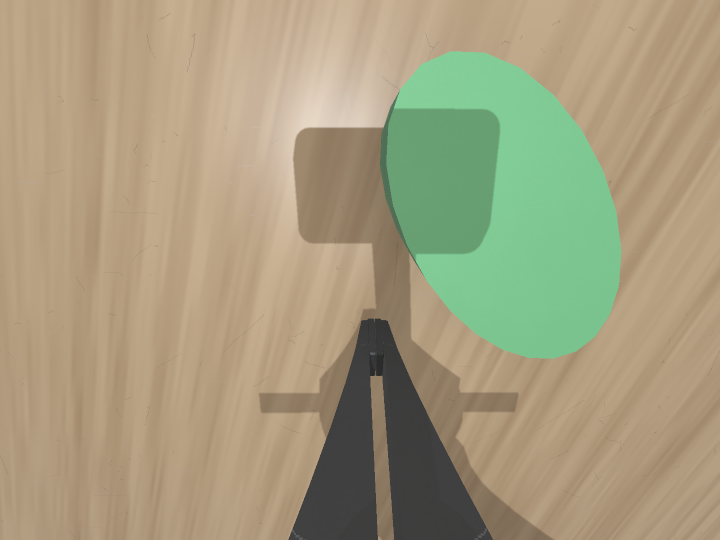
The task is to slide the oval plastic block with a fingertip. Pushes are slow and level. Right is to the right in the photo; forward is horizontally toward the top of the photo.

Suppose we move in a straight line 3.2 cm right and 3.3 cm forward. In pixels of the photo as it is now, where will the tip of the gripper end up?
(463, 248)

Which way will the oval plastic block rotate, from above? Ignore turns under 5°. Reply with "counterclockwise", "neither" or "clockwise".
neither
